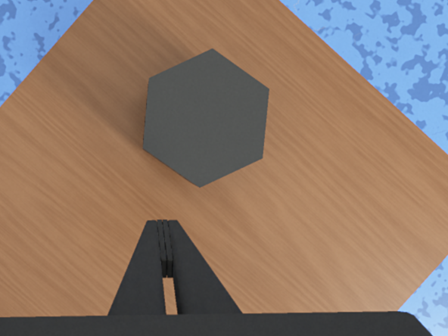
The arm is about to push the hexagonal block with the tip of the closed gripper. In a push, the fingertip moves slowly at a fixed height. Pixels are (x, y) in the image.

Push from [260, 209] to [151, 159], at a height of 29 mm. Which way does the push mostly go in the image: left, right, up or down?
left

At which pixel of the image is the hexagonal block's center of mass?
[200, 121]

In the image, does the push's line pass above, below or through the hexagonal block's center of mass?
Below it

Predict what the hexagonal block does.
It slides, and turns clockwise by about 35° (seen from above).
